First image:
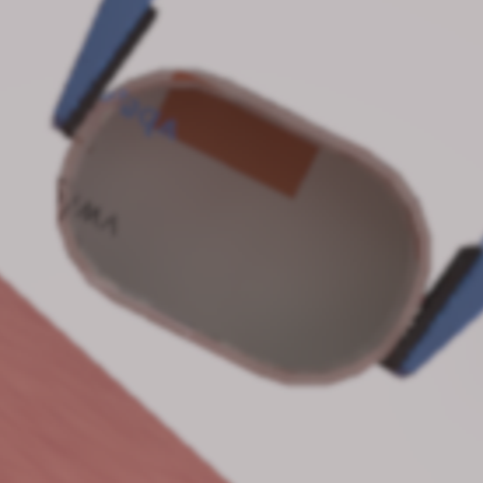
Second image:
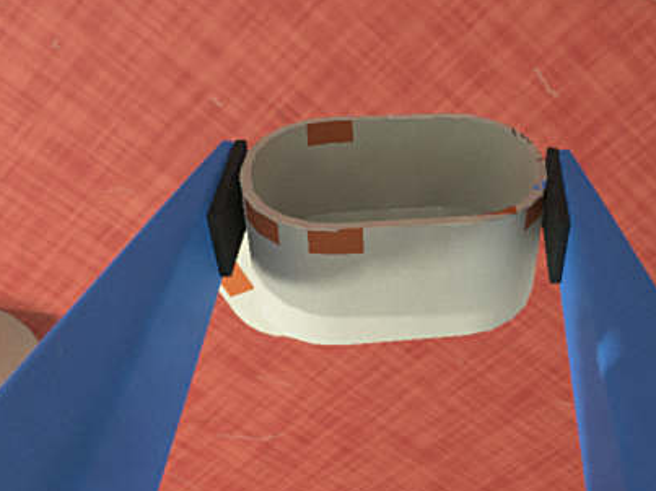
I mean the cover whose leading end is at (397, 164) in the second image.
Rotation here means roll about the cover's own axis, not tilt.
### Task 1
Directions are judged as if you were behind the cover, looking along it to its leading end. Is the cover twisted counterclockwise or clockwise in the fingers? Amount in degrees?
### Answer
clockwise, 9°
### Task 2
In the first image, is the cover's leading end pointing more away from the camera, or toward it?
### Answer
toward
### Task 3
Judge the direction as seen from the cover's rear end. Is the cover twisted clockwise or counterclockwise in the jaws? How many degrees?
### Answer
clockwise, 9°
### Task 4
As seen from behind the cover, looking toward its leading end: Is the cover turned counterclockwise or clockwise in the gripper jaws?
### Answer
clockwise
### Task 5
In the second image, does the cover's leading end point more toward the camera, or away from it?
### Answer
toward
